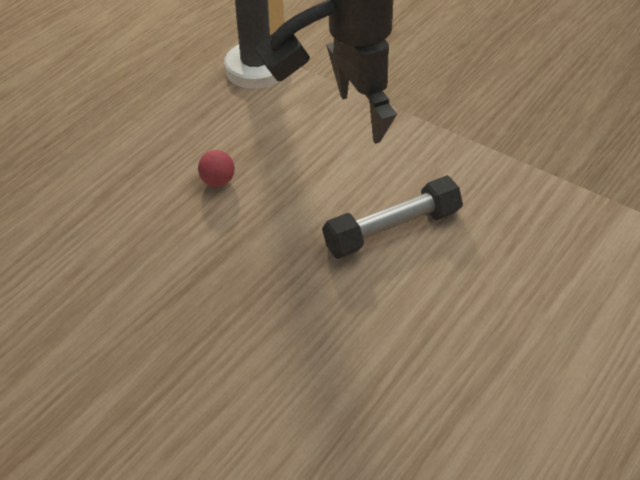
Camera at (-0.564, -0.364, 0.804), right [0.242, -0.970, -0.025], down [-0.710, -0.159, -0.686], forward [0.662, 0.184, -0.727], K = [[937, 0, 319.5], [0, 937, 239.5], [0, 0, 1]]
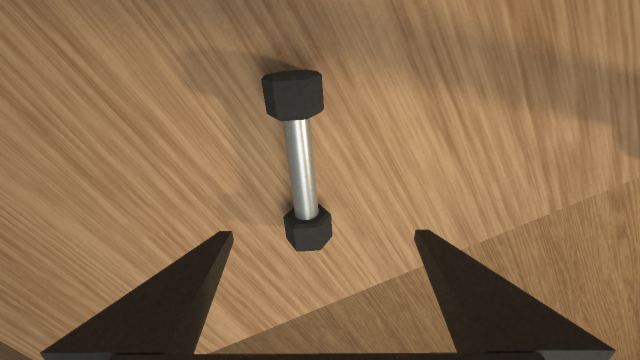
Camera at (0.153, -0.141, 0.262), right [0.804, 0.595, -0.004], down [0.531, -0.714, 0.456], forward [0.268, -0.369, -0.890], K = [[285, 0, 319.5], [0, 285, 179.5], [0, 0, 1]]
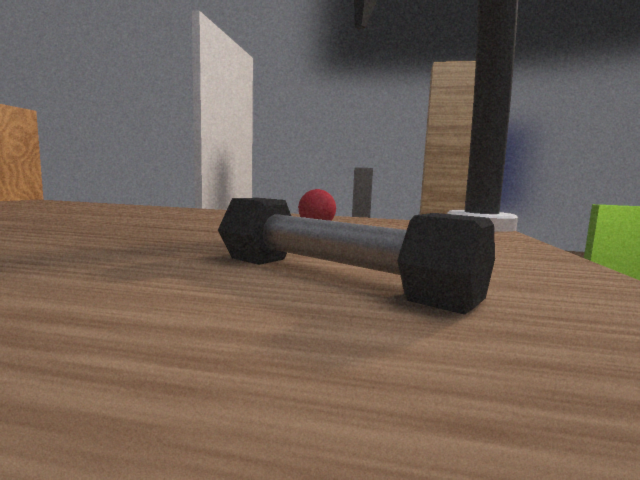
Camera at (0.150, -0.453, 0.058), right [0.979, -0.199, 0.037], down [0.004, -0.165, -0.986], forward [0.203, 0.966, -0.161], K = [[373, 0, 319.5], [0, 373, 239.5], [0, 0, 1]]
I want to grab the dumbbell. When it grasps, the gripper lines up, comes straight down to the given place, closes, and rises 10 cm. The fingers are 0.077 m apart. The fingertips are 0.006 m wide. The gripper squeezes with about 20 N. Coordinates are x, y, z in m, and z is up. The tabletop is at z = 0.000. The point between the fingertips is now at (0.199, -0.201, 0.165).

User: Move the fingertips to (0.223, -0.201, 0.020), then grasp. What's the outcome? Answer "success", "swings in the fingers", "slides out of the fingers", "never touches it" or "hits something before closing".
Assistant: hits something before closing

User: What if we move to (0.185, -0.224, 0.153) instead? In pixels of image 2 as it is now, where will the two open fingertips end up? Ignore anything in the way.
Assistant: (190, 237) and (351, 235)

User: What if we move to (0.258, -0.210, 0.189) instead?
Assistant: (331, 353) and (517, 353)
